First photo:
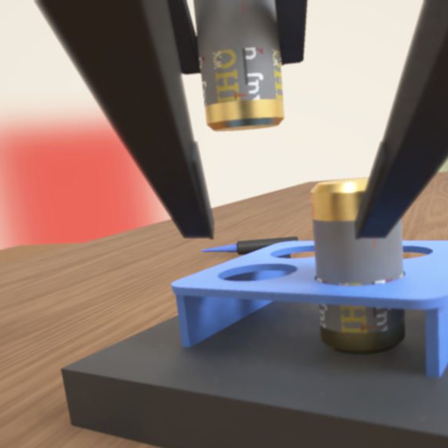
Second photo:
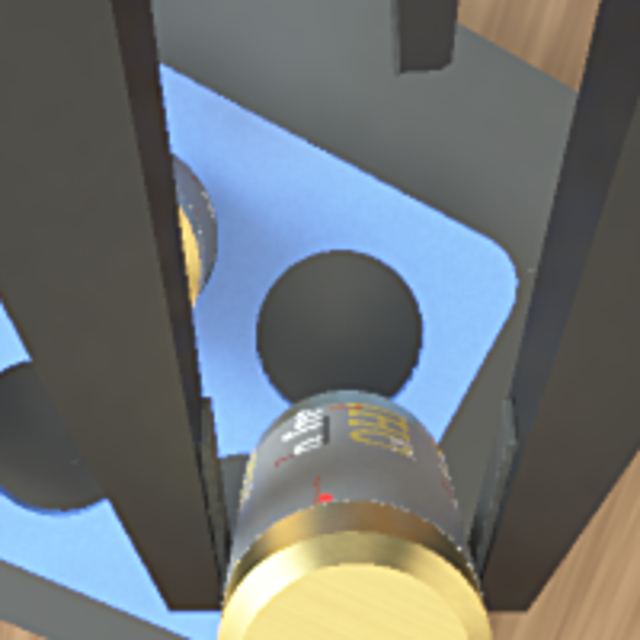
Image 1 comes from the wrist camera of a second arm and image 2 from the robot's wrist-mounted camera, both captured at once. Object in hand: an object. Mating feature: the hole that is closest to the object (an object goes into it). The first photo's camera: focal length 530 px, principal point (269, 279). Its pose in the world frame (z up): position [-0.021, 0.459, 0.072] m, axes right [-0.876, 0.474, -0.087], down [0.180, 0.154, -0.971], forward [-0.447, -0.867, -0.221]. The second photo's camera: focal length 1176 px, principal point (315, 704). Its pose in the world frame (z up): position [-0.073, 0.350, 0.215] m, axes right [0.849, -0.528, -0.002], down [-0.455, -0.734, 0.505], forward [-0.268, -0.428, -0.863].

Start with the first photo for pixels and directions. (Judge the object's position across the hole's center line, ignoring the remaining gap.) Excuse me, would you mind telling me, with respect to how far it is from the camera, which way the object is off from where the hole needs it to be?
Too far from the camera
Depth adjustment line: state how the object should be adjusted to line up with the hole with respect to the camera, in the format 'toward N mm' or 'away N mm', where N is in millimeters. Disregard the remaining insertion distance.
toward 7.1 mm
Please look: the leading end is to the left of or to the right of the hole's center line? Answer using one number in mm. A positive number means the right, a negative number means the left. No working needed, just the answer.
0.7
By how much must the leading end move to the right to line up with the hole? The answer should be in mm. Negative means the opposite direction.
-0.7
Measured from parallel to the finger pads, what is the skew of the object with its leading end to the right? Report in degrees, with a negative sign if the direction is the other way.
0
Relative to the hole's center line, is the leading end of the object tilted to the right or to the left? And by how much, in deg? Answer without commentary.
0°
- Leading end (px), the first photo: (246, 128)
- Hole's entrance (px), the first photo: (257, 271)
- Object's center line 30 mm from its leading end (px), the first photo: (236, 22)
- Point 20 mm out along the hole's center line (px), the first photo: (251, 207)
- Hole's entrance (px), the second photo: (339, 338)
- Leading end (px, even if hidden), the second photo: (345, 486)
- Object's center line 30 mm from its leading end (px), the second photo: (350, 592)
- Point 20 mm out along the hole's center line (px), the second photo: (342, 374)
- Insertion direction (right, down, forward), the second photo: [0.00, -0.50, 0.86]
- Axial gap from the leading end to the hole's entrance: 43.6 mm
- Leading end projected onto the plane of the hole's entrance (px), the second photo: (339, 387)
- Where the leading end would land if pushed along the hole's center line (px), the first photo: (259, 267)
